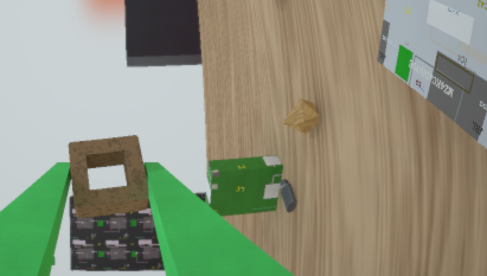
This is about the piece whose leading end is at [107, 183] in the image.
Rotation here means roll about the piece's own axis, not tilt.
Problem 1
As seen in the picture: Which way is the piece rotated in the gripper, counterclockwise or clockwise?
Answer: Counterclockwise

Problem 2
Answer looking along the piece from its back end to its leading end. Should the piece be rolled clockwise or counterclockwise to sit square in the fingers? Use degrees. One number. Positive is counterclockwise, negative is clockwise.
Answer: -7

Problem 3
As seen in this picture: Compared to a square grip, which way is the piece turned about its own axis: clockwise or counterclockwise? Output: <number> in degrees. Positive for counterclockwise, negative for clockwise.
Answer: 7

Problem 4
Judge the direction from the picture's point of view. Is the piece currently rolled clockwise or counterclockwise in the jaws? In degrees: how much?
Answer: Counterclockwise, 7°
